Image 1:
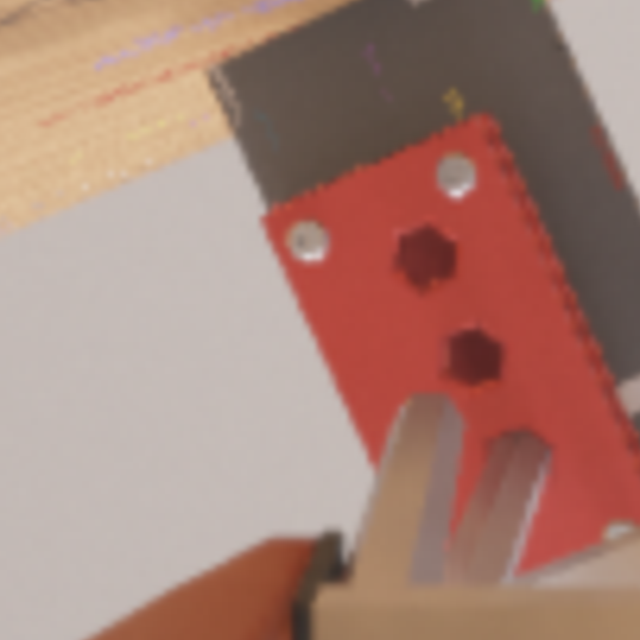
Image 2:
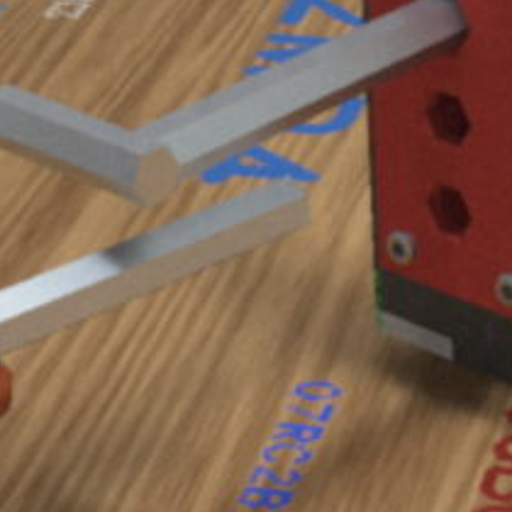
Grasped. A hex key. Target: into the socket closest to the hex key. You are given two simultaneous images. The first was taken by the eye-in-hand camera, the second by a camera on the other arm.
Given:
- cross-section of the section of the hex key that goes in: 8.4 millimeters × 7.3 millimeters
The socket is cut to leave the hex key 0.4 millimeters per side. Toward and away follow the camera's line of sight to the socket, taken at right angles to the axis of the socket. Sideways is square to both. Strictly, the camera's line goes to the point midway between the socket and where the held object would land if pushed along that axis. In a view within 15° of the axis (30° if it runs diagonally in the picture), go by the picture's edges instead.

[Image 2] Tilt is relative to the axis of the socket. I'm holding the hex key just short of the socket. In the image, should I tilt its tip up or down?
Up
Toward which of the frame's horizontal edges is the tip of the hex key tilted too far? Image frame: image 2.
Toward the bottom edge
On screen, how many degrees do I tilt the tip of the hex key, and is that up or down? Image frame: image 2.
4°, up
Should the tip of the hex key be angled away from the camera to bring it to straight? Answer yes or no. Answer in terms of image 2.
yes
